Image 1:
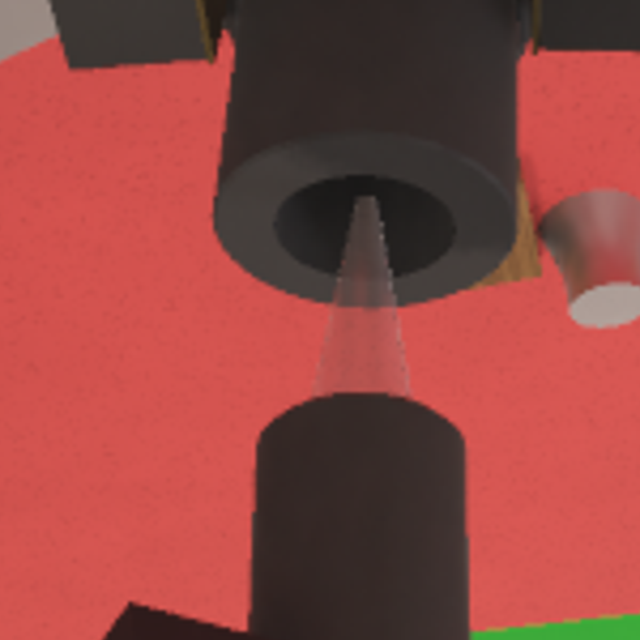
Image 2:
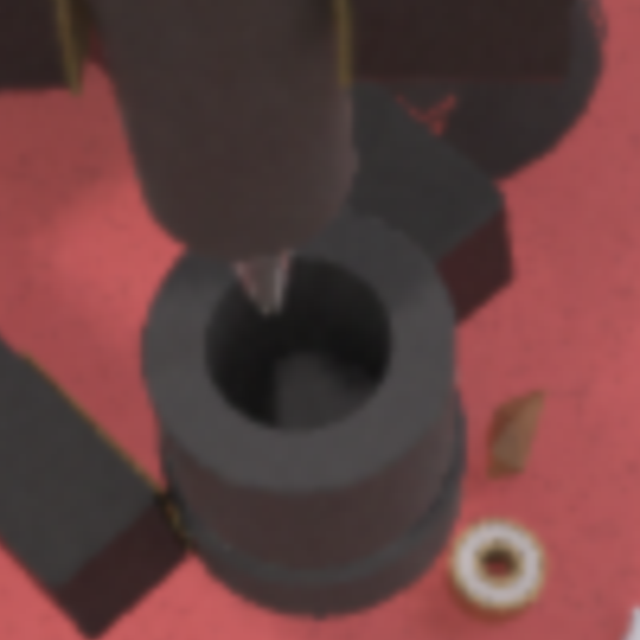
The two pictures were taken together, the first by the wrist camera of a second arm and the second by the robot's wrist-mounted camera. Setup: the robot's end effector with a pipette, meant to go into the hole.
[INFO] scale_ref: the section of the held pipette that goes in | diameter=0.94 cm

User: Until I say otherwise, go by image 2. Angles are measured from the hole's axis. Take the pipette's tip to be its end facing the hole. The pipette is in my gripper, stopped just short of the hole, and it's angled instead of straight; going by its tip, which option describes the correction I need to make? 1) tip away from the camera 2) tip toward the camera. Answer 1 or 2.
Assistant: 1

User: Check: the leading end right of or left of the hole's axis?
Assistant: Left

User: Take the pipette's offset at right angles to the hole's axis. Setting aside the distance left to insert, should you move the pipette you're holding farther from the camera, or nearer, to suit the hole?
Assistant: Nearer

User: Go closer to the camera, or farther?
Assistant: Closer.
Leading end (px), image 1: (366, 202)
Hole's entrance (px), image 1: (364, 230)
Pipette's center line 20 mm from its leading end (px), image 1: (362, 391)
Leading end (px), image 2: (268, 303)
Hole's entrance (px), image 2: (298, 343)
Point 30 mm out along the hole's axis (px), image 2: (277, 202)
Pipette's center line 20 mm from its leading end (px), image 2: (251, 199)
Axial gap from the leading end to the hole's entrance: 0.2 mm
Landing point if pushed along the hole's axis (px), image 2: (268, 304)
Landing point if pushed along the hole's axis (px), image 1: (366, 200)
